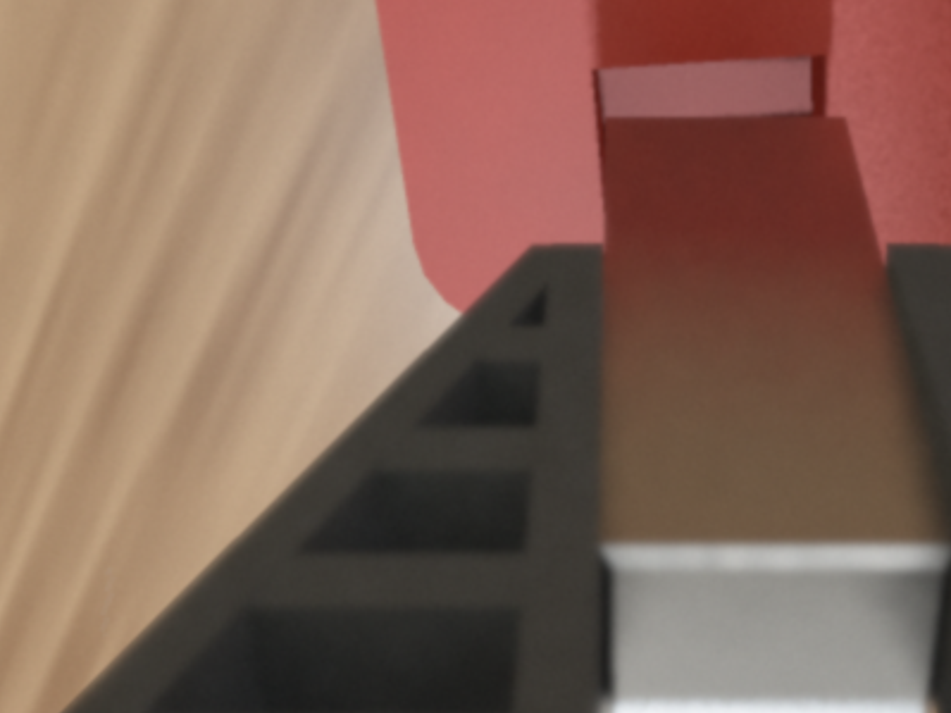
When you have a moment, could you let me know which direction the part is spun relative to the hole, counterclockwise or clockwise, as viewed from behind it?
Clockwise
